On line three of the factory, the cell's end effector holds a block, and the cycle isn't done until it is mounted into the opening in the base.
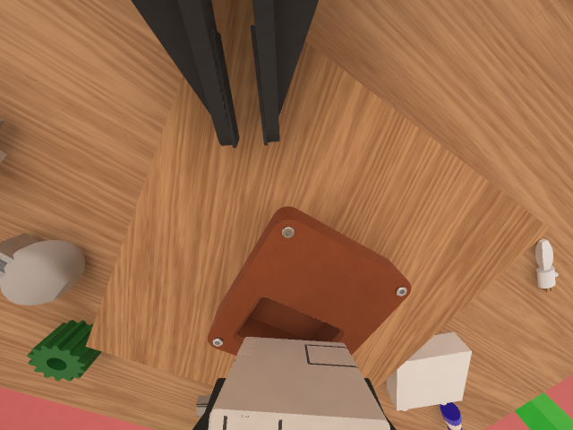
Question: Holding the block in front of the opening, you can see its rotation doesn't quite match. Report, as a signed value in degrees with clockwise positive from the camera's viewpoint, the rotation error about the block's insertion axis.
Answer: -26 degrees

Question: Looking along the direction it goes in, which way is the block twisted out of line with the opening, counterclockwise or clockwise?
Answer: It's twisted 26° counterclockwise out of line.

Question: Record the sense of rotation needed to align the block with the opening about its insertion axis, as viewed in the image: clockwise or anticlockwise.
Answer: clockwise

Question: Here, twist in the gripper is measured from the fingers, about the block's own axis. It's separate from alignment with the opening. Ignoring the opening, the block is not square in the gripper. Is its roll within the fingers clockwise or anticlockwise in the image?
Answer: Clockwise

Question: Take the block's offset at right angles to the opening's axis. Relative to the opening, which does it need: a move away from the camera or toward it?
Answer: toward

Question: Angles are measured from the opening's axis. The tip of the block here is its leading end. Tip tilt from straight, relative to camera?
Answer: 28° away from the camera.

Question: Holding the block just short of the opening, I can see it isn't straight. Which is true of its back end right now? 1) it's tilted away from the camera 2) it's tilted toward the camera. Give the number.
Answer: 2
